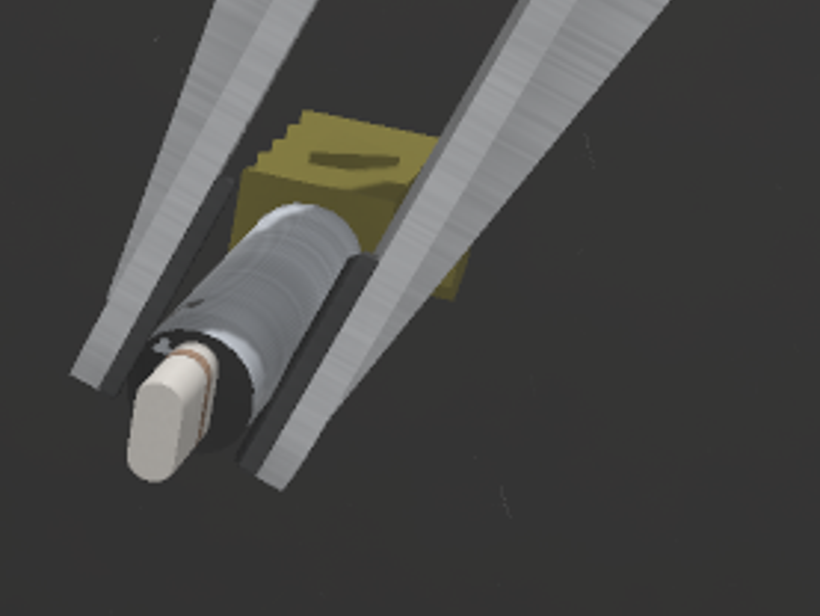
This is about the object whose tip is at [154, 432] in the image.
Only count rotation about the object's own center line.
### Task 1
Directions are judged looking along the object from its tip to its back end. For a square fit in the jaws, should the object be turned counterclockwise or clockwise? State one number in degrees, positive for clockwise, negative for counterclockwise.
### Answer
19

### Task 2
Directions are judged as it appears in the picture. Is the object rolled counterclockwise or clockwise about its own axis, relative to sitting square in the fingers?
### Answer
Counterclockwise

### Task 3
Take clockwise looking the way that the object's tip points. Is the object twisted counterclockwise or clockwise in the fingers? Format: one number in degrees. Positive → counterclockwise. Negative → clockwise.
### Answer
-19
